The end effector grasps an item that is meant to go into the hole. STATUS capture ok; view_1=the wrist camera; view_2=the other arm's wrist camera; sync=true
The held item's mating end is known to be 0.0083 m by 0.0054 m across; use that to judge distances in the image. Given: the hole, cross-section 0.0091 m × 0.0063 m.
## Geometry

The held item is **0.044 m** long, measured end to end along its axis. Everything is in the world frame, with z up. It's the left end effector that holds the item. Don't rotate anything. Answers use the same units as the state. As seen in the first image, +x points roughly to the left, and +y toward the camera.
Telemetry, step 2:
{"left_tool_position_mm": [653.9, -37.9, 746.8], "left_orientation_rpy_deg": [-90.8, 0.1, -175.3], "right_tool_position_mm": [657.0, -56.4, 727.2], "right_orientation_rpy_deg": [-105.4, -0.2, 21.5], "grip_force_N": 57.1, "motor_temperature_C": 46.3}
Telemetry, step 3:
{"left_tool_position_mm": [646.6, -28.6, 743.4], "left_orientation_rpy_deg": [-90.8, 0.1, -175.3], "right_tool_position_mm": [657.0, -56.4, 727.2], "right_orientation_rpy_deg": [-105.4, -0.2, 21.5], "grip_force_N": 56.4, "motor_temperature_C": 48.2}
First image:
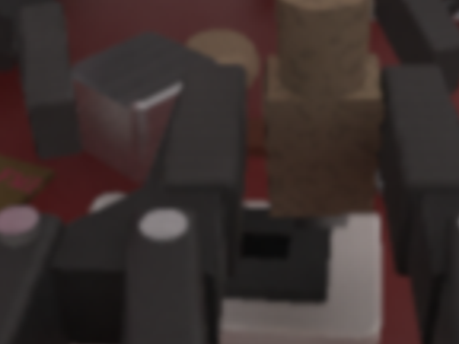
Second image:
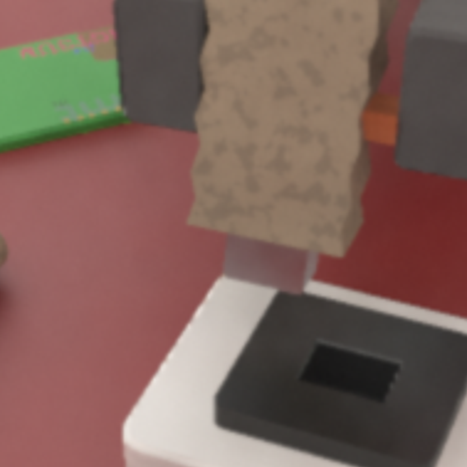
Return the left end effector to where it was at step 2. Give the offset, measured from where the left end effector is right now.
[7.3, -9.3, 3.4]
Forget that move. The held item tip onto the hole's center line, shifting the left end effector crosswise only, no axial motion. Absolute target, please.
[656.2, -30.0, 743.4]
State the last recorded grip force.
56.4 N
